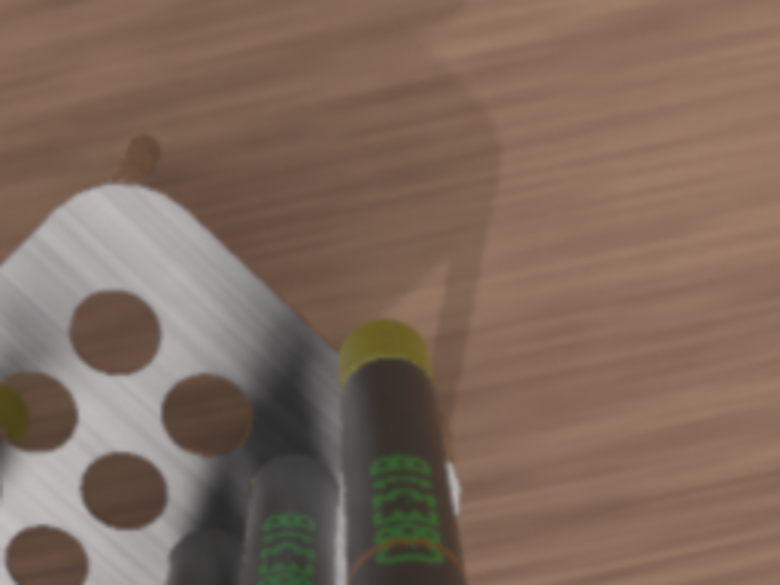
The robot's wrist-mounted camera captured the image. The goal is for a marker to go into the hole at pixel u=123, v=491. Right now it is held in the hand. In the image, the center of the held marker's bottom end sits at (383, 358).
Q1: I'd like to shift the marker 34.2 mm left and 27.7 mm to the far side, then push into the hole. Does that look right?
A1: Yes. It's already straight, so go ahead.
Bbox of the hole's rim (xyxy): [79, 451, 168, 530]
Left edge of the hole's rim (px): (79, 485)
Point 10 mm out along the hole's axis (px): (114, 525)
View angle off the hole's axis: 29 deg
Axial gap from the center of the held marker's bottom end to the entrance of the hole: 1.3 mm
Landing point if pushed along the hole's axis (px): (383, 354)
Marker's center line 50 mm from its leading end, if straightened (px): (390, 537)
